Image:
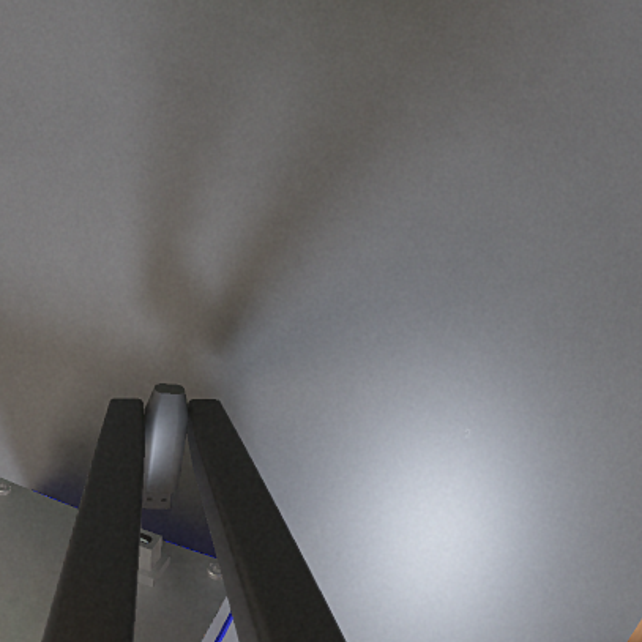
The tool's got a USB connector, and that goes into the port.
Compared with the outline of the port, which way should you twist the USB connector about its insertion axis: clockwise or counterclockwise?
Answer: Twist it clockwise.
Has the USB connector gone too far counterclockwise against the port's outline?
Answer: Yes
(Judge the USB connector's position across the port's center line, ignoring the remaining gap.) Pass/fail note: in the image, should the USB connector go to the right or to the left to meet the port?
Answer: To the left
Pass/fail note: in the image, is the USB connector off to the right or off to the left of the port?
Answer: Off to the right
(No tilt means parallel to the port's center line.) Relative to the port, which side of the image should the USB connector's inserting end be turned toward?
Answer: Right
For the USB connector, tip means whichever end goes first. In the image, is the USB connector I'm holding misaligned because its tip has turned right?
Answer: No
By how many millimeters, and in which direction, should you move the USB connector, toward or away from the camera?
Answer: 3 mm toward the camera
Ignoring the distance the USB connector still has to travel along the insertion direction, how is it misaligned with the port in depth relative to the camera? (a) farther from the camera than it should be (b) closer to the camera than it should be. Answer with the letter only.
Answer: a
